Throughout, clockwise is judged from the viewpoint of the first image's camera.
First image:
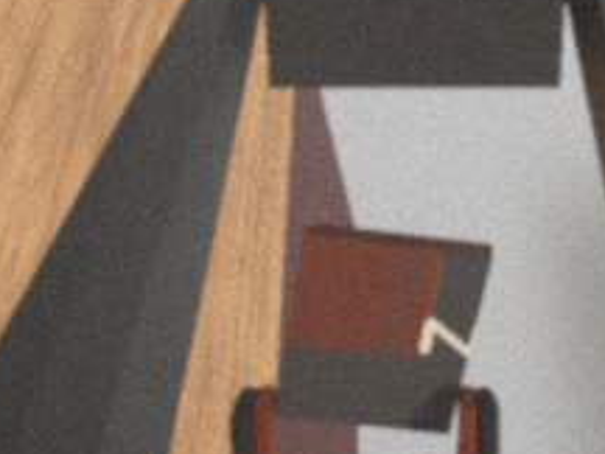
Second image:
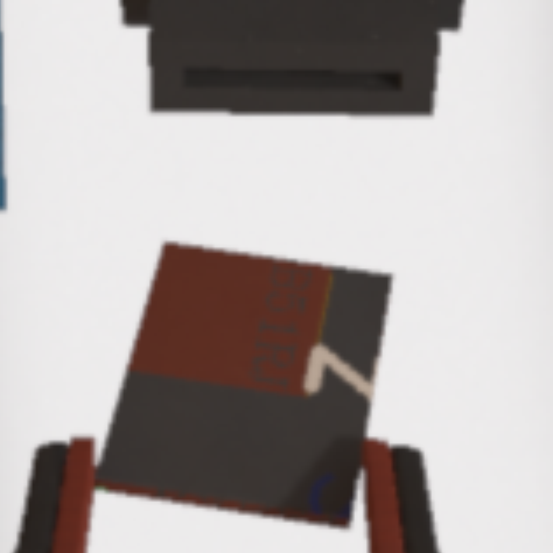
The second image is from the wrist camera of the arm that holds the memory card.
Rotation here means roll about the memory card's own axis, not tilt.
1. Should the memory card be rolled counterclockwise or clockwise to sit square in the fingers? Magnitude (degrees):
1° clockwise
